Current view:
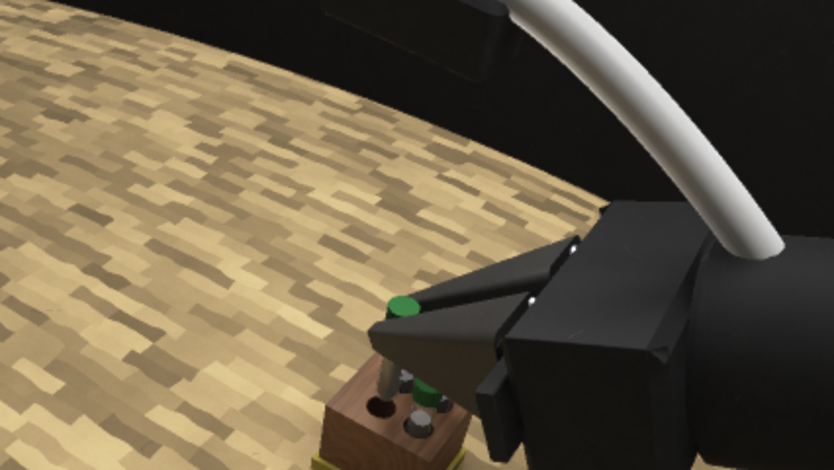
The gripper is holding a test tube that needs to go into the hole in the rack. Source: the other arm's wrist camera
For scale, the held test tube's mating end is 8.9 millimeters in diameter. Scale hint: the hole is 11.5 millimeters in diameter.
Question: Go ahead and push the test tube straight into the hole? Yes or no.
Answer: Yes. It's lined up and straight, so guide it straight in.
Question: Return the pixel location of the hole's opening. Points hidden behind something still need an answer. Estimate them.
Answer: (381, 406)
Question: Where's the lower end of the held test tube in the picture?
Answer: (386, 393)
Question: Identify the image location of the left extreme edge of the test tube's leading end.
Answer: (375, 391)
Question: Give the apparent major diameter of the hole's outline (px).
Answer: 30 px
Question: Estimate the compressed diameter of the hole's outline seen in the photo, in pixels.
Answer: 22 px
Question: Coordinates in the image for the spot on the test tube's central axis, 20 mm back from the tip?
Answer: (394, 355)
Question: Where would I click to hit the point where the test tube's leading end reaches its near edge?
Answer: (384, 401)
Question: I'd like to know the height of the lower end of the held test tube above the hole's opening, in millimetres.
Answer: 7.9 mm
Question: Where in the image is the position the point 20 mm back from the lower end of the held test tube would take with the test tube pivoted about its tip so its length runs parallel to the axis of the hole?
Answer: (394, 355)
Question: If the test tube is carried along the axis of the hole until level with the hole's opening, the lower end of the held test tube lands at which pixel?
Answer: (383, 407)
